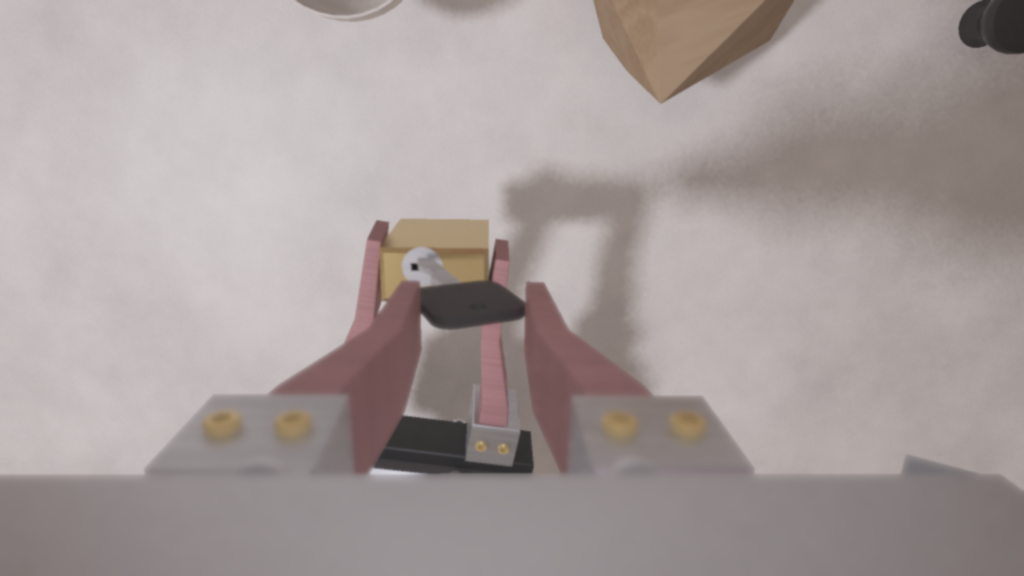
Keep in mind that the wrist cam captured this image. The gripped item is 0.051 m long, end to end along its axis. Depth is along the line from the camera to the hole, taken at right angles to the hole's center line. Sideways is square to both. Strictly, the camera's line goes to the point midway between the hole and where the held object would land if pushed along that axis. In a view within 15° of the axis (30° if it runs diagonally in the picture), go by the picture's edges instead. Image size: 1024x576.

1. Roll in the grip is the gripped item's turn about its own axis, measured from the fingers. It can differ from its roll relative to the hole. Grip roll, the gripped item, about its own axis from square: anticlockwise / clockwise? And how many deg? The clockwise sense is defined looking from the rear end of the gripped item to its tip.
0 deg
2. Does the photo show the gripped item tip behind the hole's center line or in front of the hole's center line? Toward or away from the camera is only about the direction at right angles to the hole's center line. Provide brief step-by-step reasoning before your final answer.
Tip at [420, 260], hole at [422, 267]
Gap along the axis ≈ 3.6 mm
Pushed straight in, it lands at [421, 257]
Its miss has a component of 8.5 px toward the viewer
Scale that way ≈ 3.19 px/mm
Offset = 8.5 / 3.19 = 2.7 mm
Final answer: in front
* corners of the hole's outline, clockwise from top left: [410, 262], [433, 263], [434, 271], [410, 270]
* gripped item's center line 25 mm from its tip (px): [447, 285]
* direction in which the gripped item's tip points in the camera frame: [-0.41, -0.30, 0.86]
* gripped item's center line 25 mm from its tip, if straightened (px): [409, 285]
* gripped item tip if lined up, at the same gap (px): [421, 270]
